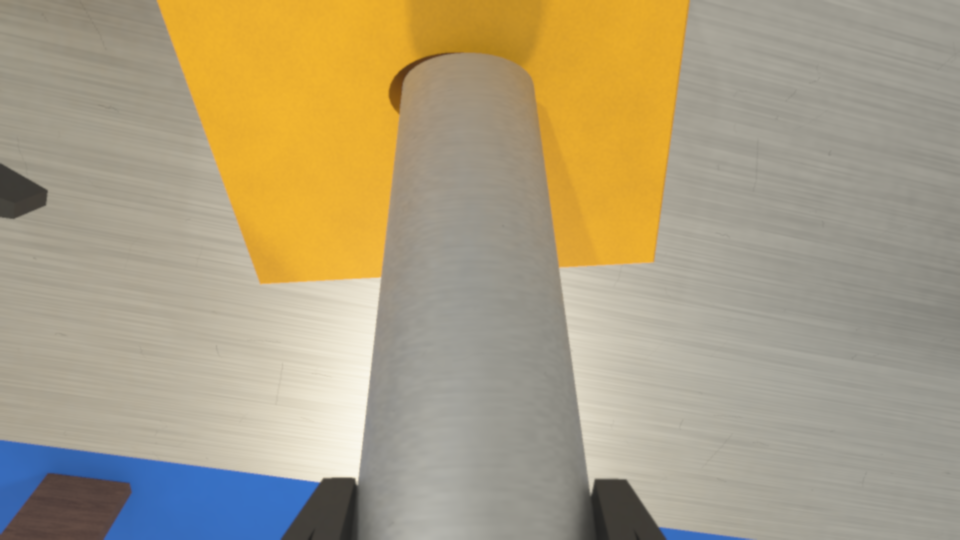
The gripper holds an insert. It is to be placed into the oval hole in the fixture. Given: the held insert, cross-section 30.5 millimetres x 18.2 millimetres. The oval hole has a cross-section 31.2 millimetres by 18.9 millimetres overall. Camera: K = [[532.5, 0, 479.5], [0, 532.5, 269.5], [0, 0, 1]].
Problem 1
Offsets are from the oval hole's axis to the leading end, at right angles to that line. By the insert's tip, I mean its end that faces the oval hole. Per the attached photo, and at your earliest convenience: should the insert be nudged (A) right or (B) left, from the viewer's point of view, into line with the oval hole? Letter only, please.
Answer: B

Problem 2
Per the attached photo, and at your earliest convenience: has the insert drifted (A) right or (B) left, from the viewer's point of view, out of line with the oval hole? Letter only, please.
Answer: A

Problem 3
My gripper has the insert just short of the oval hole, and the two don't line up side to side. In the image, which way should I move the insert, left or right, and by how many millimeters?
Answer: Left, 4.4 mm

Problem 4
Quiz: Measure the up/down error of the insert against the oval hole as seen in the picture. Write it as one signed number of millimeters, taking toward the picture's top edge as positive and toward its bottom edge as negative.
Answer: +2.9 mm

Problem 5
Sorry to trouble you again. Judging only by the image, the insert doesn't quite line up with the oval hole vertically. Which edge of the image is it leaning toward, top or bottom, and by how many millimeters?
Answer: Top, 2.9 mm

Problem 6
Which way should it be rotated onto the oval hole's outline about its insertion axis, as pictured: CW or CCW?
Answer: CCW

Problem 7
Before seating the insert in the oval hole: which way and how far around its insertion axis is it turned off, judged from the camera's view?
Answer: clockwise 4°

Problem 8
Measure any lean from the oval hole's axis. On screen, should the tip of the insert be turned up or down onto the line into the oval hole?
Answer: down

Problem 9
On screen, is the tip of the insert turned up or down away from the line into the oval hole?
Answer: up
